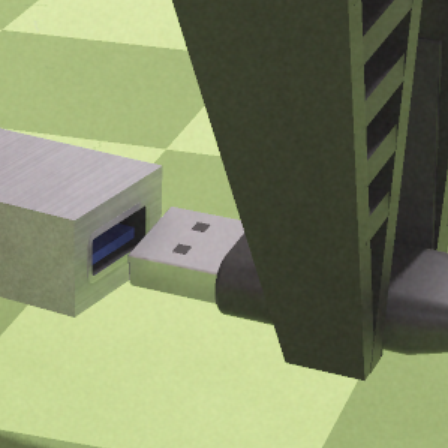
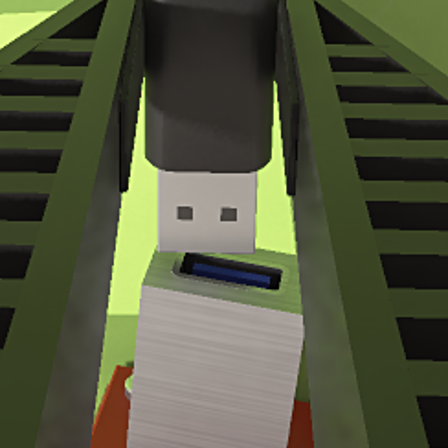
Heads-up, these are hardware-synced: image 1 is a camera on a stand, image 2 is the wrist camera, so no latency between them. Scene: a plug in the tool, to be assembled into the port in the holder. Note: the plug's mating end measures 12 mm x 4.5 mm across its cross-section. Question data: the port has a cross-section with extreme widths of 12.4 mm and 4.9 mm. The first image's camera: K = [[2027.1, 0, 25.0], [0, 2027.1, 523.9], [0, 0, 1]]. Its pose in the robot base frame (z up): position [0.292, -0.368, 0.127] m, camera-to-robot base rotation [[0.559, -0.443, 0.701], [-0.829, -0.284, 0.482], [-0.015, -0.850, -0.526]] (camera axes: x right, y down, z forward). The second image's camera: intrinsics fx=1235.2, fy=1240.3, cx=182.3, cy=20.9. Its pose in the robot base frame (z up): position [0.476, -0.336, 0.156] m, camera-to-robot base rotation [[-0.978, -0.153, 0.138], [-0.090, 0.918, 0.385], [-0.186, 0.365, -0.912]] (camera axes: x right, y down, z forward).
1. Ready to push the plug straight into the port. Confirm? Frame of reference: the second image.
Not yet. Swing the plug's back end 5 degrees right, pivoting on its leading end. Turn it 9 degrees clockwise, as seen from its back end. Move the plug 3 mm right and 2 mm closer to the camera. Then guide it straight in.
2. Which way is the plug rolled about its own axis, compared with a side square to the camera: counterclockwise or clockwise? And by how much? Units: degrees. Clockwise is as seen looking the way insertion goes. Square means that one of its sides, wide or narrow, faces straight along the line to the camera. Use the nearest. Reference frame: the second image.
0 degrees
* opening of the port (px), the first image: [119, 240]
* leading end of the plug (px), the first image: [149, 245]
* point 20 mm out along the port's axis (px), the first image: [265, 277]
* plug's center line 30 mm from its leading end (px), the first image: [382, 293]
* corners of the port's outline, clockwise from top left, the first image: [91, 239], [145, 204], [145, 241], [91, 277]
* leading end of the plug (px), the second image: [206, 244]
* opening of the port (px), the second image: [231, 271]
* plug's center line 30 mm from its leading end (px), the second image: [210, 19]
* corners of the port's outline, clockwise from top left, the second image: [185, 251], [283, 269], [278, 291], [178, 273]
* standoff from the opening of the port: 2 mm
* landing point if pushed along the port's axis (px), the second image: [204, 259]
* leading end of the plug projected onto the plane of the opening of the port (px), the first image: [134, 241]
